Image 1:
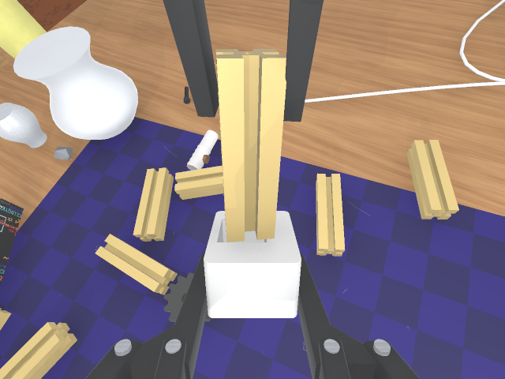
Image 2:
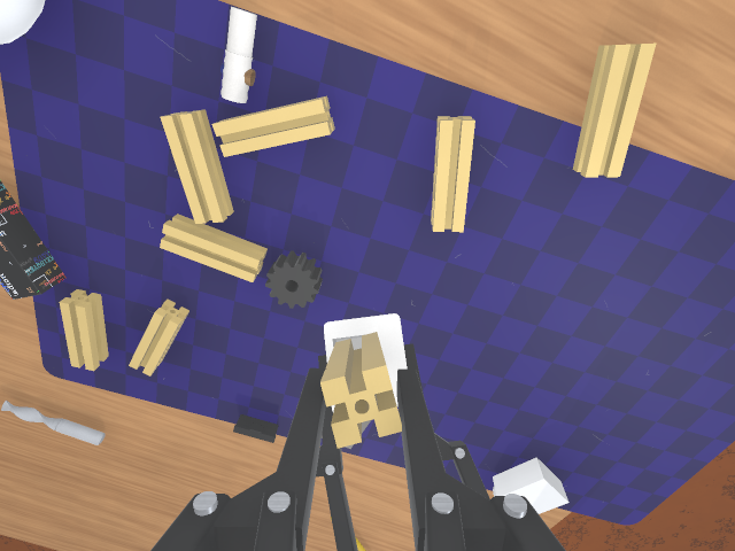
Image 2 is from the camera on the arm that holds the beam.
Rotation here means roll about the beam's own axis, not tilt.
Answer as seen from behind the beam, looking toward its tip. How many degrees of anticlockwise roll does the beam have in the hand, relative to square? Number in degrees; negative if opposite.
15.3
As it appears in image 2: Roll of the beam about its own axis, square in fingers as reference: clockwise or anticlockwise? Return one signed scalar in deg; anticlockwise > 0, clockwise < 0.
15.3
